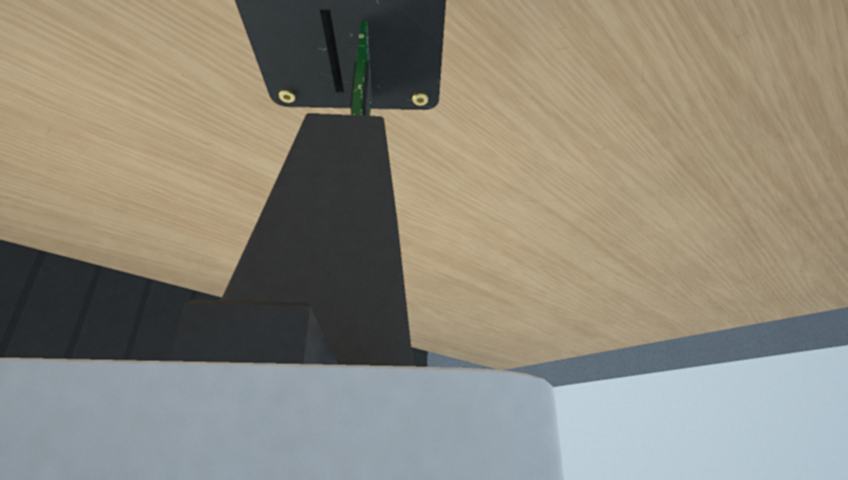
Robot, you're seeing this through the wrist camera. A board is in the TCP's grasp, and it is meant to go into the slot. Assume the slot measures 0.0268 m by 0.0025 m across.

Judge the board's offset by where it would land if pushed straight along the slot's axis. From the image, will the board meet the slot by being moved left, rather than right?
Yes
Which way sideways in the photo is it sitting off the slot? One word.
right
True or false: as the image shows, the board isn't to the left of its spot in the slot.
True
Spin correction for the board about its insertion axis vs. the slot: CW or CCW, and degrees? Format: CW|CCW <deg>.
CCW 2
